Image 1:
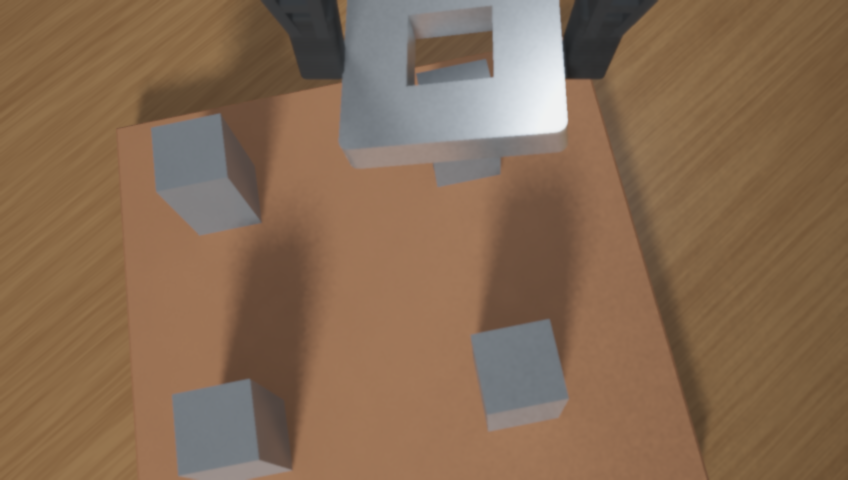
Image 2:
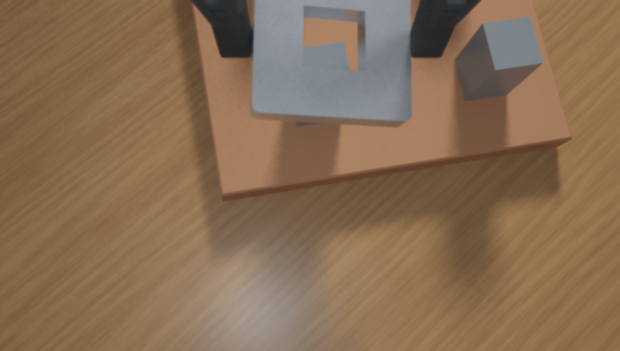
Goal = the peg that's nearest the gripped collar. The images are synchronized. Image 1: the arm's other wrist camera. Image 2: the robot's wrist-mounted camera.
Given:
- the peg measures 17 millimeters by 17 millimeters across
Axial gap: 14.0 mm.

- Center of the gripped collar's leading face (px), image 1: (455, 68)
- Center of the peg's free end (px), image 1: (457, 97)
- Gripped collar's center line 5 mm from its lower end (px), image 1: (452, 55)
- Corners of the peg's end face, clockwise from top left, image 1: (415, 73), (485, 58), (501, 121), (428, 136)
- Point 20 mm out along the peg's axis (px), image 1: (453, 50)
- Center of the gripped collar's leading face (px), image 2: (328, 48)
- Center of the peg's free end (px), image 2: (323, 69)
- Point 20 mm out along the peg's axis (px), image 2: (330, 42)
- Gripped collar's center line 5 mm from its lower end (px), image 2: (331, 42)
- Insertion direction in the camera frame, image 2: [-0.08, 0.23, 0.97]
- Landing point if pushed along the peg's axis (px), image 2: (323, 67)
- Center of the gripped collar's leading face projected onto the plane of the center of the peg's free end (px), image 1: (458, 100)
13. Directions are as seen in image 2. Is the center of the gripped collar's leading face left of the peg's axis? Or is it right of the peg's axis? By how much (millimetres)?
Left, 0.3 mm
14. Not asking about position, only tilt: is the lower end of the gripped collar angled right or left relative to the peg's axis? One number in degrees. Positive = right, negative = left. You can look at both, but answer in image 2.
-7
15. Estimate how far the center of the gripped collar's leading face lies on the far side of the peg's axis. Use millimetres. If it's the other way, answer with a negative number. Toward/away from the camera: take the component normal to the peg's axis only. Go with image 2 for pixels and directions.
0.8
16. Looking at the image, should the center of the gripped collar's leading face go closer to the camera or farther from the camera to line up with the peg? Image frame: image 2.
Closer
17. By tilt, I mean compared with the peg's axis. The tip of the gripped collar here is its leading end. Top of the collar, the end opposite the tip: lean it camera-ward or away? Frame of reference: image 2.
Away
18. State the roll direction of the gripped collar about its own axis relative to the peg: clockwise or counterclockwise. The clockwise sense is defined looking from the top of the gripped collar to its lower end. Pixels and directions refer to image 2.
Clockwise
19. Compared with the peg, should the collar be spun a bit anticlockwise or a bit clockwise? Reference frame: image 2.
anticlockwise
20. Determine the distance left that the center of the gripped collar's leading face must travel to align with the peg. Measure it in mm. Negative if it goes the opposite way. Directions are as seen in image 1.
0.1
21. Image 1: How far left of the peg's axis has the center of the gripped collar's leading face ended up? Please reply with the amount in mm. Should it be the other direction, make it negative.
-0.1
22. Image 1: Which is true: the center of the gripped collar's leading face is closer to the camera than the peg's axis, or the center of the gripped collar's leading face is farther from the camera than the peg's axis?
Closer
